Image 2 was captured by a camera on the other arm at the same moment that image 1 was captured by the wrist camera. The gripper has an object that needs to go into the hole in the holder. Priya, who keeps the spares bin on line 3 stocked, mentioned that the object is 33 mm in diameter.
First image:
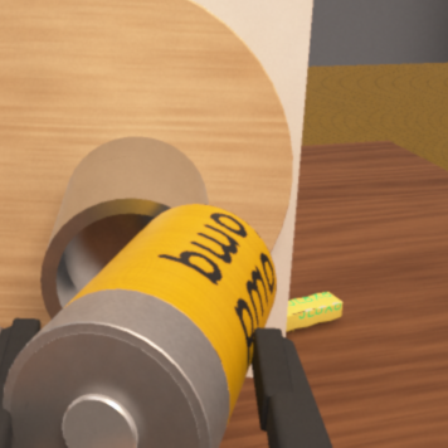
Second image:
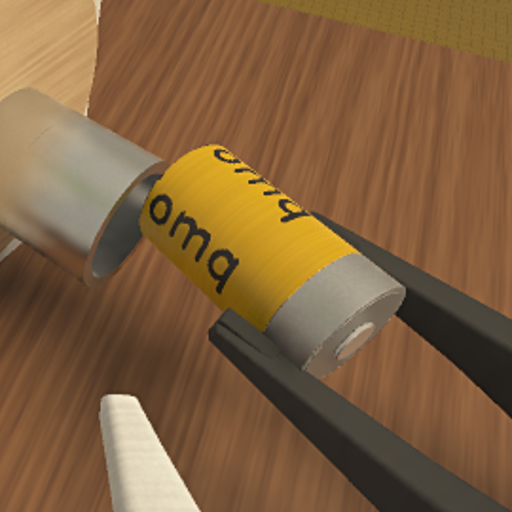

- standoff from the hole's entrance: 7.2 mm

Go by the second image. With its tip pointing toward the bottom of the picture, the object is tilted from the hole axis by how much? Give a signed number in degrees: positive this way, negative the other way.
-10

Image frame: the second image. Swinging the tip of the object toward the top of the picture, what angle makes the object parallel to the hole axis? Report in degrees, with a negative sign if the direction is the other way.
-10
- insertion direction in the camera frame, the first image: [0.01, -0.22, 0.98]
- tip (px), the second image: [184, 194]
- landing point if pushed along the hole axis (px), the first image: [201, 261]
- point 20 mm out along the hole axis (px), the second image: [186, 263]

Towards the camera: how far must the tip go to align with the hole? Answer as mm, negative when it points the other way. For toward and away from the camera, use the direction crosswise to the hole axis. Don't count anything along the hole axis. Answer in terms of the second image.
6.2

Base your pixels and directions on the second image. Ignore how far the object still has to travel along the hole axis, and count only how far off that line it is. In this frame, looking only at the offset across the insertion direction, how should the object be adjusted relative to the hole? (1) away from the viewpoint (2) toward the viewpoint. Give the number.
2
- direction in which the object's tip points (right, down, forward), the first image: [0.31, -0.13, 0.94]
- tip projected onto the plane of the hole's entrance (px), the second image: [164, 182]
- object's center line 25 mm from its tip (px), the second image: [245, 247]
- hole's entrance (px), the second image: [128, 226]
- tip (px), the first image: [202, 275]
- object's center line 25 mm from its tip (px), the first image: [170, 324]

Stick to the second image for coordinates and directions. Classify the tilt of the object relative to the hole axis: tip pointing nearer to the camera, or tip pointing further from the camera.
further

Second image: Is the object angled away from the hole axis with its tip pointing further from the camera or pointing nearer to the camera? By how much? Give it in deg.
15° further
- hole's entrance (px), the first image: [130, 283]
